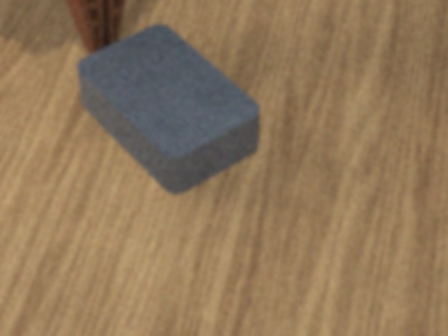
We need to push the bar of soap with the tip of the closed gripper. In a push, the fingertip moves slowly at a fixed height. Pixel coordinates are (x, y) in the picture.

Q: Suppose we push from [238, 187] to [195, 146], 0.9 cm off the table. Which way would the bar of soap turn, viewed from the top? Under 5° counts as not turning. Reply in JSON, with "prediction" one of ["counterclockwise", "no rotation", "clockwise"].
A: {"prediction": "no rotation"}
